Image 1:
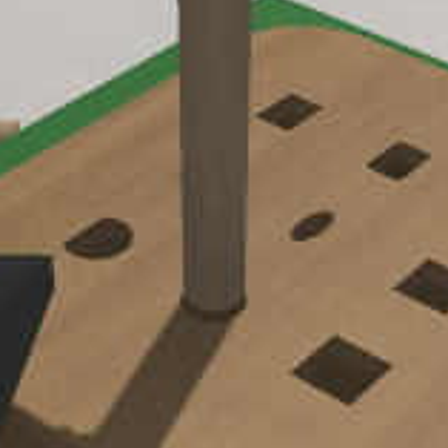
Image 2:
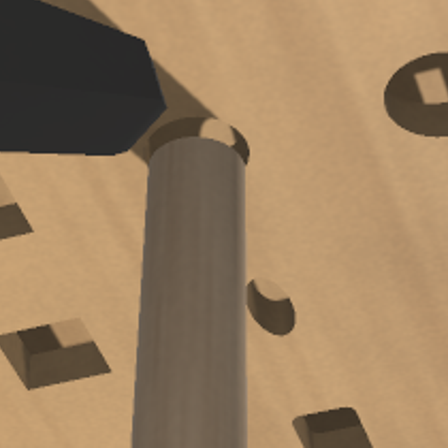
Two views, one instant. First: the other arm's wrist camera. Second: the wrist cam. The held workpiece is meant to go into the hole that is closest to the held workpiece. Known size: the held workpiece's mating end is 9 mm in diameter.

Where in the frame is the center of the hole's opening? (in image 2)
(196, 154)
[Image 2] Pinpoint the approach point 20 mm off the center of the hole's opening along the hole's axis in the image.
(200, 347)
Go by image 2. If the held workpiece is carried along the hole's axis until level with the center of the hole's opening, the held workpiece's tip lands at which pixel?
(196, 155)
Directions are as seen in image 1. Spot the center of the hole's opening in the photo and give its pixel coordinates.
(213, 300)
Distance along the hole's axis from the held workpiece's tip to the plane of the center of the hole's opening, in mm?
1.7 mm
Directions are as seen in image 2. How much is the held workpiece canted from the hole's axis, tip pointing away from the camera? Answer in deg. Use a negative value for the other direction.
-1
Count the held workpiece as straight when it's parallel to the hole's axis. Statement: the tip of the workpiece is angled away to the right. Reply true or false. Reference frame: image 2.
true
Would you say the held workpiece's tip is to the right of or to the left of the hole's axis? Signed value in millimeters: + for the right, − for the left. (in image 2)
0.0
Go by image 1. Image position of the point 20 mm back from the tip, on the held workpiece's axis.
(214, 177)
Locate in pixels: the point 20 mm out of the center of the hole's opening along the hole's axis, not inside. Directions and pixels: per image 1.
(208, 186)
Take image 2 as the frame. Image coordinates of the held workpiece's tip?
(196, 170)
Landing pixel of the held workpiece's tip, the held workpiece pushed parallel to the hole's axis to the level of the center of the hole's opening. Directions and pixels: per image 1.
(214, 299)
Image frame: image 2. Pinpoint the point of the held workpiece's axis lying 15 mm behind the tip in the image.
(192, 315)
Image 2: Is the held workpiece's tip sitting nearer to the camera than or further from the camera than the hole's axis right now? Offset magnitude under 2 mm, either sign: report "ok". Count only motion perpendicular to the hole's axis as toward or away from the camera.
ok
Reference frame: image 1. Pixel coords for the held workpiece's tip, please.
(214, 290)
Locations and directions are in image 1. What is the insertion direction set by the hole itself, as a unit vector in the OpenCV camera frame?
[-0.03, 0.72, 0.69]
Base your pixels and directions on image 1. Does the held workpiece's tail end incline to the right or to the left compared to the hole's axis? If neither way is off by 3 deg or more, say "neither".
neither
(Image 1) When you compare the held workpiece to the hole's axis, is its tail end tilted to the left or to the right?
right
